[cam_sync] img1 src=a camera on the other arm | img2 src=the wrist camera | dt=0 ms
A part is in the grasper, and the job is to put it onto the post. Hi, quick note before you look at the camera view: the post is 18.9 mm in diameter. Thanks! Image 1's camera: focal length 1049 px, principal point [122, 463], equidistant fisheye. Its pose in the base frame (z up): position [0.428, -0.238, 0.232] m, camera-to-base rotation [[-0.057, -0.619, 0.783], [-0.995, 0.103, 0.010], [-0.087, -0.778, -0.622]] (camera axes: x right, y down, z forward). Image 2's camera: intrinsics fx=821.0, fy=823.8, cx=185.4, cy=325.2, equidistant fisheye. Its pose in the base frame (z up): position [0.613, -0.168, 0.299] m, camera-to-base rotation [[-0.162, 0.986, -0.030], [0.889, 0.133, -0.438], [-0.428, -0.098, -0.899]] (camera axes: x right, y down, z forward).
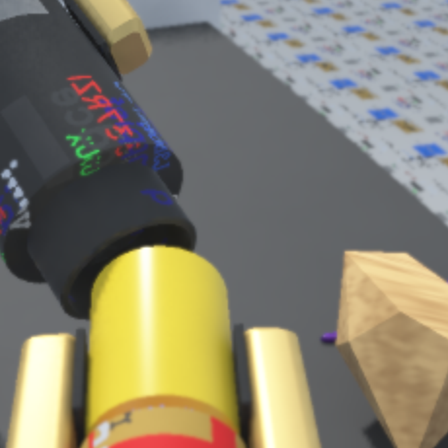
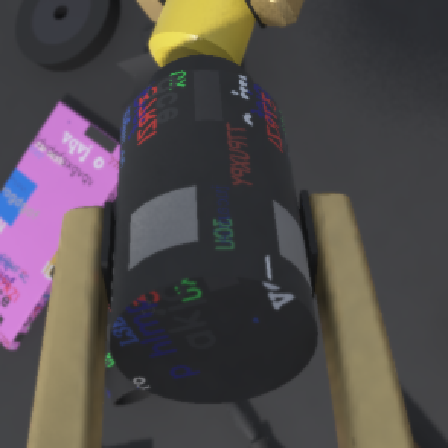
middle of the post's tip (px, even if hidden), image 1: [159, 290]
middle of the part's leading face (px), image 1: [130, 271]
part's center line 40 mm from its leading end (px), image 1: [13, 94]
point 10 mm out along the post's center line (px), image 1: [158, 246]
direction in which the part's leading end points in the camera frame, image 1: [0.48, 0.82, -0.32]
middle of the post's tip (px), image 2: [189, 66]
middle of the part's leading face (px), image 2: [200, 102]
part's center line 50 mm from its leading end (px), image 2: [211, 293]
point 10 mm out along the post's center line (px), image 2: [174, 108]
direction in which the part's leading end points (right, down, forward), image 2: [-0.02, -0.78, 0.62]
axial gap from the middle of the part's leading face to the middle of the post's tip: 7 mm
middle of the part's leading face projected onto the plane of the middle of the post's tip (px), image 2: [211, 72]
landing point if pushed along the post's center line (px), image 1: [130, 302]

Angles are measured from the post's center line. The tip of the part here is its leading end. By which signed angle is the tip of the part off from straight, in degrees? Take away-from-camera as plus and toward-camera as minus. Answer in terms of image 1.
+19°

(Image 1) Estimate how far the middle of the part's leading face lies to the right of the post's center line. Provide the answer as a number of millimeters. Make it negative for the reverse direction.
-4

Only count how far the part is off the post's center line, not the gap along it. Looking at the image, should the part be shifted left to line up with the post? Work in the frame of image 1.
No

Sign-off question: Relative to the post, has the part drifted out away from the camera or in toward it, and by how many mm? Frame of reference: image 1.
Out away from the camera, 2 mm

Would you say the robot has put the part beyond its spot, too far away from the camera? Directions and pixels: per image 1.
Yes

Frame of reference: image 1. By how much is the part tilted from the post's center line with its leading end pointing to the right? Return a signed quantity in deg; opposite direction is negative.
+29

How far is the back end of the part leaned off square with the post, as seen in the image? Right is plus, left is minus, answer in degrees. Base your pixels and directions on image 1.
-29°

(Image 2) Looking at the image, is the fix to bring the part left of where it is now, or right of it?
The fix is to bring it left.

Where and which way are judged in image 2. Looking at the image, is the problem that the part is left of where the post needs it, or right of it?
It's right of it.
